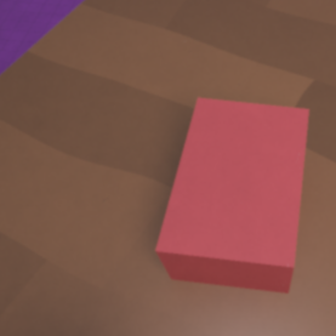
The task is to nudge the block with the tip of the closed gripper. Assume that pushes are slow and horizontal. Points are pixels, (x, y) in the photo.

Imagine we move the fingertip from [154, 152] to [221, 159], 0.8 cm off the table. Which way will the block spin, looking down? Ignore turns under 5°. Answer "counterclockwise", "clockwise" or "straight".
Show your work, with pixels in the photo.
In the photo, it goes mostly right.
The center of mass is at [241, 192]. Projected to the push's height, it's at [242, 200].
The push's line passes above the center of mass.
Pushing right, above the center of mass, turns it clockwise.
Answer: clockwise
